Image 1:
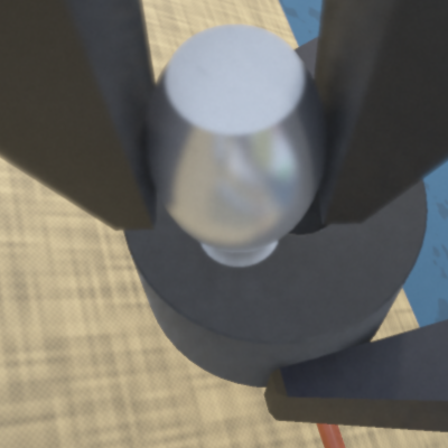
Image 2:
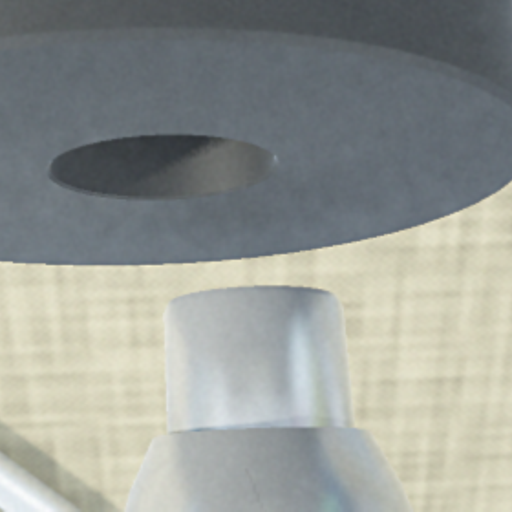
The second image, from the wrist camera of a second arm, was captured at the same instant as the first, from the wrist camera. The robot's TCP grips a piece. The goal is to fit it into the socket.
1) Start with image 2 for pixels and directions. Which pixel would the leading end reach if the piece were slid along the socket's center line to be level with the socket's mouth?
(246, 214)

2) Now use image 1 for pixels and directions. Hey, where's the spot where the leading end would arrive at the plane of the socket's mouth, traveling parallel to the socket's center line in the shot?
(239, 246)

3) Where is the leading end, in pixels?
(239, 230)

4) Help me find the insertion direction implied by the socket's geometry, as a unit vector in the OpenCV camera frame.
[-0.01, 0.48, 0.88]

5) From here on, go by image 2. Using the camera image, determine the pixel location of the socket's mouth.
(162, 170)

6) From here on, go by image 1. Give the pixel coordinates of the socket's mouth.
(298, 195)

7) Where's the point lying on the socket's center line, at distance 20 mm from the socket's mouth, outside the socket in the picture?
(310, 110)

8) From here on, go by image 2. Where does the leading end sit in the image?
(252, 301)

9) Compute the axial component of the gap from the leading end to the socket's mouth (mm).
5.0

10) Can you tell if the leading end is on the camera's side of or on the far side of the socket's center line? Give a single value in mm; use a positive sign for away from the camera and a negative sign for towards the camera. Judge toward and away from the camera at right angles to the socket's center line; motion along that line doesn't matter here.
10.0

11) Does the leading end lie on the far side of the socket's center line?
Yes

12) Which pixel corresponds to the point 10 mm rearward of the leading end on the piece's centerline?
(265, 494)

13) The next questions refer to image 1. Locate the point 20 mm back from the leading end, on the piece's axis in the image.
(236, 143)

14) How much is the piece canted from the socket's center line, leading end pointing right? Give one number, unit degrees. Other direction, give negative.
0

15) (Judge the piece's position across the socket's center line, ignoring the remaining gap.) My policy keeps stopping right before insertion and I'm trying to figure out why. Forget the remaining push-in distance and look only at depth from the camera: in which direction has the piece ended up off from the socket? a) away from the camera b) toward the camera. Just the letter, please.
b

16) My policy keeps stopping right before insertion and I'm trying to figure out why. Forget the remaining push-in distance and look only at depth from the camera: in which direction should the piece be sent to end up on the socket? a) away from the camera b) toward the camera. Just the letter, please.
a
